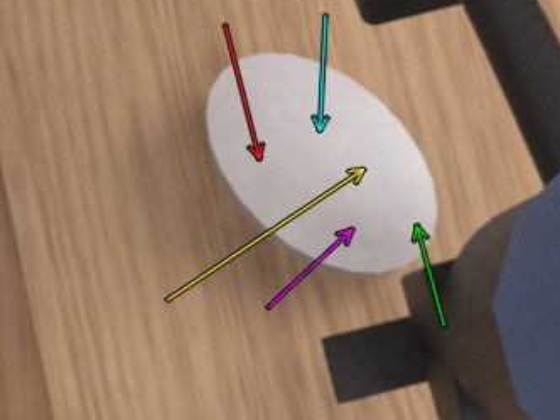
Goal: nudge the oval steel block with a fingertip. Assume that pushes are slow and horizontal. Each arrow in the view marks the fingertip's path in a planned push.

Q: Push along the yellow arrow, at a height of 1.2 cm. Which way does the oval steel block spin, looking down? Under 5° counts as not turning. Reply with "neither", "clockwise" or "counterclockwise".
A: counterclockwise
